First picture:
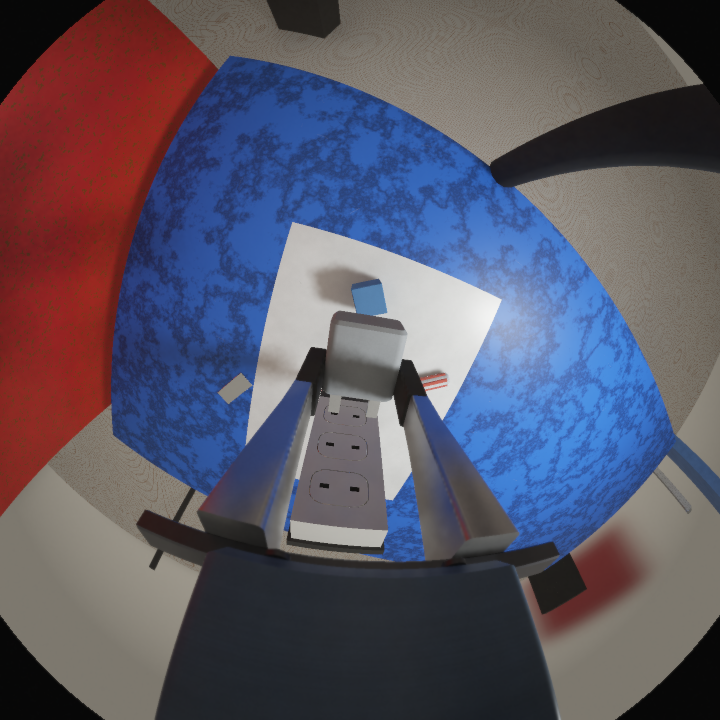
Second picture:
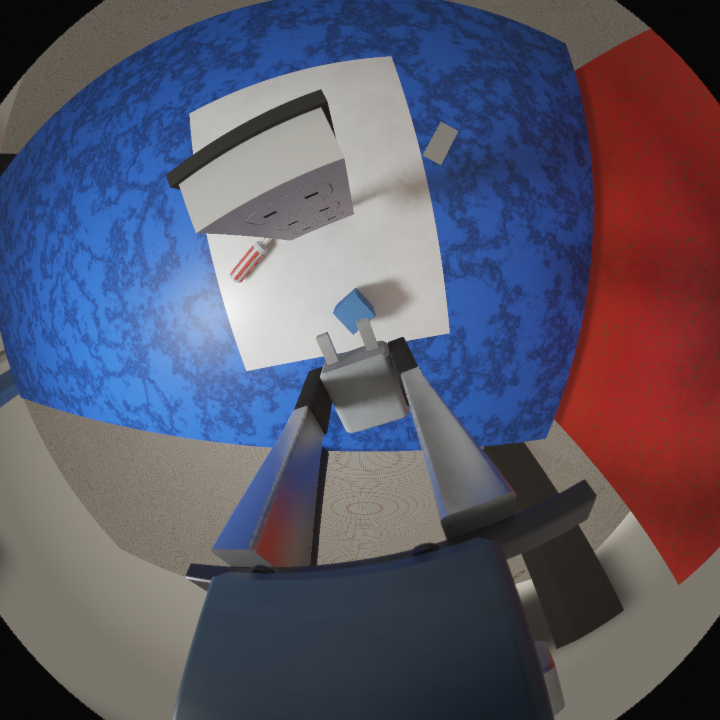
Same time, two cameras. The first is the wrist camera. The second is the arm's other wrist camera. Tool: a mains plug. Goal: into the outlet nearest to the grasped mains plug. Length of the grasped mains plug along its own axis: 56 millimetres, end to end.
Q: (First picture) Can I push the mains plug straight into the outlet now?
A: Yes. It's lined up and straight, so guide it straight in.

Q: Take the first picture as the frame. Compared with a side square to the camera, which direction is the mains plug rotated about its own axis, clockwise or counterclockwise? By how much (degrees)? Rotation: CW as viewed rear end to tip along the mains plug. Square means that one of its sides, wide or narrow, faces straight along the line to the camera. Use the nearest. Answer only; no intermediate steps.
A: counterclockwise, 4°
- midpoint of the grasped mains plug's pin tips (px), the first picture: [352, 413]
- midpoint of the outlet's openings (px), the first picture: [339, 487]
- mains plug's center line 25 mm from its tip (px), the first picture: [359, 375]
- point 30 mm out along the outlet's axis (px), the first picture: [344, 458]
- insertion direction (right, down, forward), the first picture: [-0.15, 0.91, 0.38]
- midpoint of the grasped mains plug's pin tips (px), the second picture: [341, 327]
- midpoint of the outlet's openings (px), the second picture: [290, 204]
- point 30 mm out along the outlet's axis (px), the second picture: [313, 259]
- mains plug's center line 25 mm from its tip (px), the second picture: [358, 369]
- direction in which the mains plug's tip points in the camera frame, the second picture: [-0.35, -0.87, -0.36]
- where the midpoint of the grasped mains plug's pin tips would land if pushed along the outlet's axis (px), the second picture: [290, 204]
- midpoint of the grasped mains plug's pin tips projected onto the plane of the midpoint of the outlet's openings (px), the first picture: [339, 487]
